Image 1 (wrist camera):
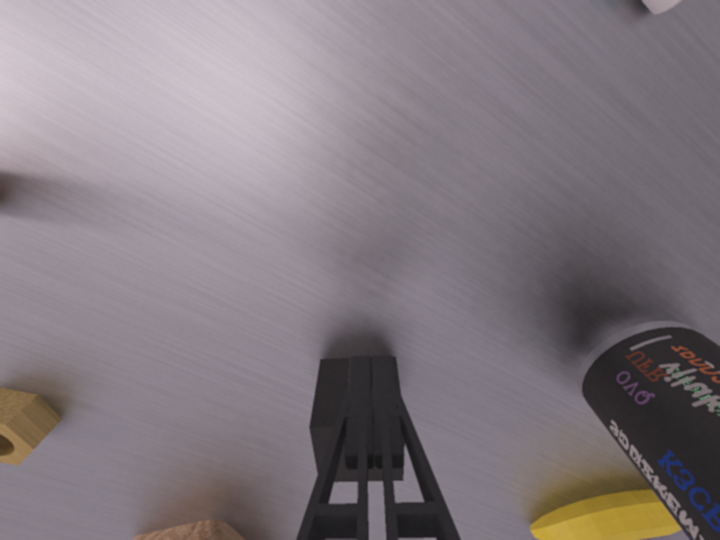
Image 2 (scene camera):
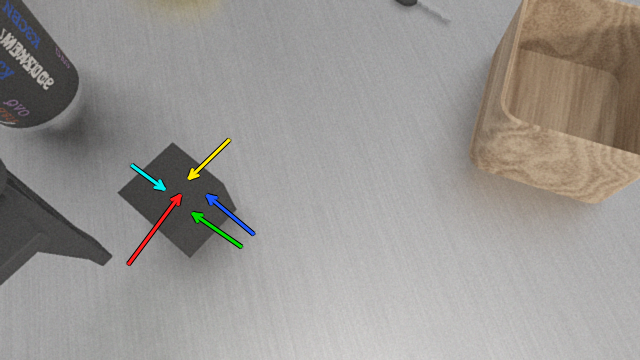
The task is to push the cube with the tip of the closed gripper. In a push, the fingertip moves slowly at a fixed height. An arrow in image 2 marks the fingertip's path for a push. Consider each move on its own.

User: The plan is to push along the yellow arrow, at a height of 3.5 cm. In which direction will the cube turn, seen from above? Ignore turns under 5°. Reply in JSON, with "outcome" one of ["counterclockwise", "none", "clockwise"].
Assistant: {"outcome": "none"}

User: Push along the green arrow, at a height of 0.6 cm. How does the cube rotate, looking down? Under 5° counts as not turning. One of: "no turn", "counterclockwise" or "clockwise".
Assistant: no turn

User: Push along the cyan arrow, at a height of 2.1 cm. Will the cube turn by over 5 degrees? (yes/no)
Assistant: no
